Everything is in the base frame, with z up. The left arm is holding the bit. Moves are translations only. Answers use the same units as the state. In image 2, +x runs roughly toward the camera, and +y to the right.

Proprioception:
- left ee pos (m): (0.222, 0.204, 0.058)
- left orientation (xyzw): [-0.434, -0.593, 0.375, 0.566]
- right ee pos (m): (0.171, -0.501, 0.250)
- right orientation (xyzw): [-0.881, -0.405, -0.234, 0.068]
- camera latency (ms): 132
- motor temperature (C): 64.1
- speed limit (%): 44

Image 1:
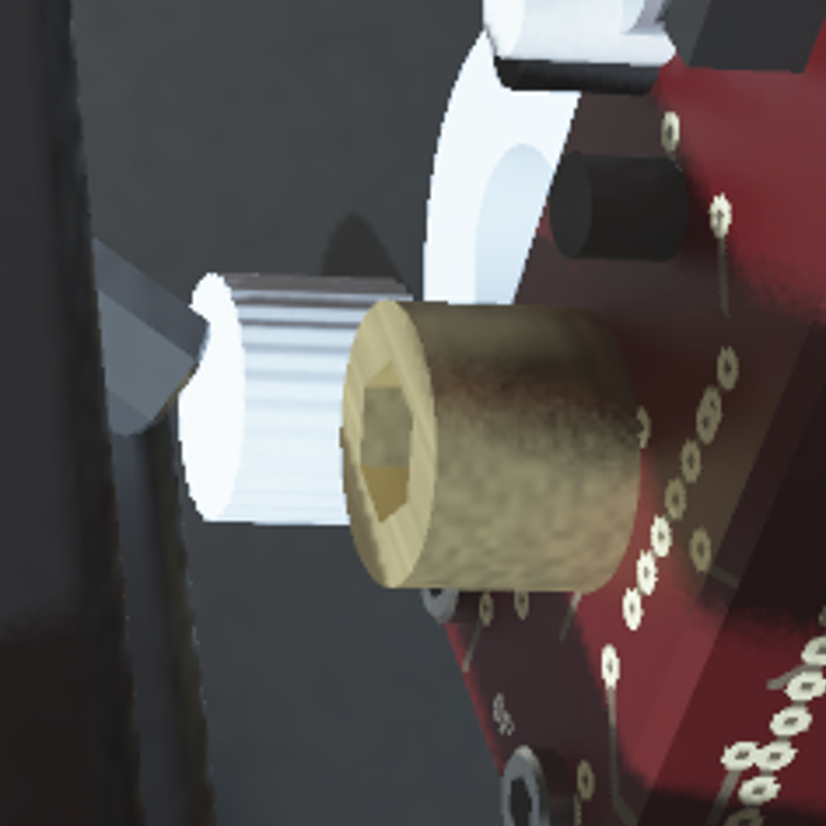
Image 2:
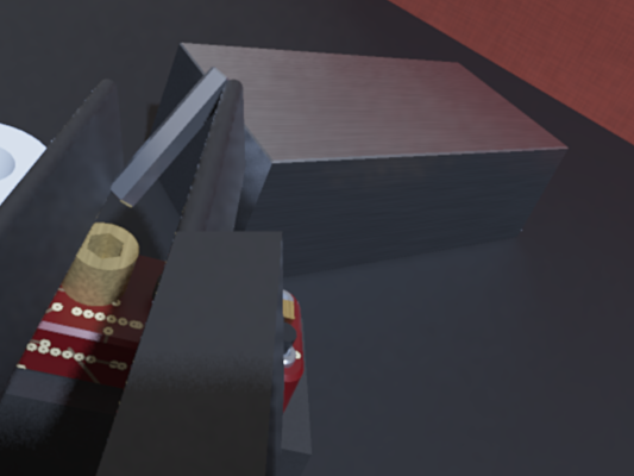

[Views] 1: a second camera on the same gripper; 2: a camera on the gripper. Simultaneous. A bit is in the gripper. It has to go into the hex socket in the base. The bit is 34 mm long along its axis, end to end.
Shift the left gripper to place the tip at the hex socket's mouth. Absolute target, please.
(0.226, 0.204, 0.048)

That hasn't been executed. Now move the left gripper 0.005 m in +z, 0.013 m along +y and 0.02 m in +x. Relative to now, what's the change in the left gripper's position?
(0.020, 0.013, 0.005)
